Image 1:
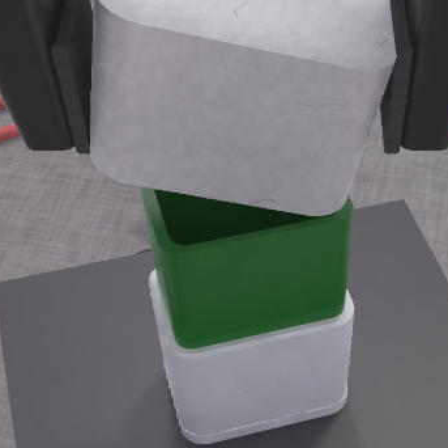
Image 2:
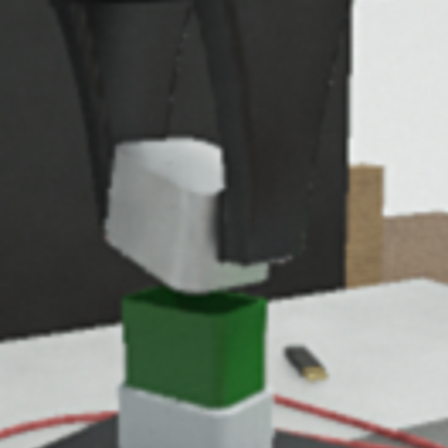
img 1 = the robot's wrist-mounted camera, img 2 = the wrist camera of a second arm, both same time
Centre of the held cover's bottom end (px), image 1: (223, 140)
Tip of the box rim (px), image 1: (244, 192)
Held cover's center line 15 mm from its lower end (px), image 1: (241, 39)
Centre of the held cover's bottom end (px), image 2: (184, 256)
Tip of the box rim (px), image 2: (194, 299)
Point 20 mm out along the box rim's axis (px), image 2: (194, 213)
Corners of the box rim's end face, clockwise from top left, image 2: (116, 298), (170, 282), (272, 300), (221, 319)
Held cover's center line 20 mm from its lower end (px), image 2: (196, 173)
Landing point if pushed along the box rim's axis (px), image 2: (184, 297)
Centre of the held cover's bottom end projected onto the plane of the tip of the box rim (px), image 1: (227, 196)

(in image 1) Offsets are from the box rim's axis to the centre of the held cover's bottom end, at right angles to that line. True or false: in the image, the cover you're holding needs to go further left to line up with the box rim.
False

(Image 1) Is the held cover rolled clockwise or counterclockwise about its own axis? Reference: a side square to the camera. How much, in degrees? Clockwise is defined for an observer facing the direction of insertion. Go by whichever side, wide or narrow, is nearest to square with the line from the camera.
Counterclockwise, 4 deg

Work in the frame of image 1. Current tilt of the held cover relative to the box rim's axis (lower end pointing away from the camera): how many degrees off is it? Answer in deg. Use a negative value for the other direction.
1

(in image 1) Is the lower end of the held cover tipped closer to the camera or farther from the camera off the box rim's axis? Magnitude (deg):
Farther, 1 deg

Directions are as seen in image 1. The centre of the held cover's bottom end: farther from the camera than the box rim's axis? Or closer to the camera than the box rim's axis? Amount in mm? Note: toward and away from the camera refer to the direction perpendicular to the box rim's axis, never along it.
Closer, 0.7 mm

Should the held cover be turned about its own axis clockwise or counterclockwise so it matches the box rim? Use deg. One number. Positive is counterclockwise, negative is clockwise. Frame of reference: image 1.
16

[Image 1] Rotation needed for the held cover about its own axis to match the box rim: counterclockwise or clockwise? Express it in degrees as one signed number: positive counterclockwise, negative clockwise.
16

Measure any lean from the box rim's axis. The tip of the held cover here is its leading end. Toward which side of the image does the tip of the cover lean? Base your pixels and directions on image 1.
Left

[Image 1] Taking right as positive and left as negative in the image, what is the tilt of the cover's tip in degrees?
-13°

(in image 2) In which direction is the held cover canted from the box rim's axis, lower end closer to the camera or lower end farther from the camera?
Farther
